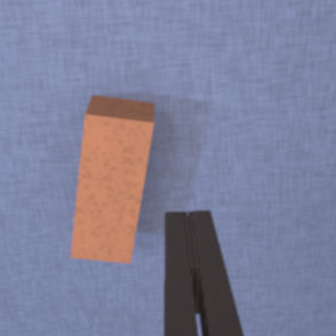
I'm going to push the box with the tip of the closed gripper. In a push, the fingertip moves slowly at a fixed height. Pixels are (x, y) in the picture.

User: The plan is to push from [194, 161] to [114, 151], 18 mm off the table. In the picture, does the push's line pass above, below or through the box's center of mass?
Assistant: Above it

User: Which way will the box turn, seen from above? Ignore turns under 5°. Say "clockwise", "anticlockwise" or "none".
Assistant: anticlockwise
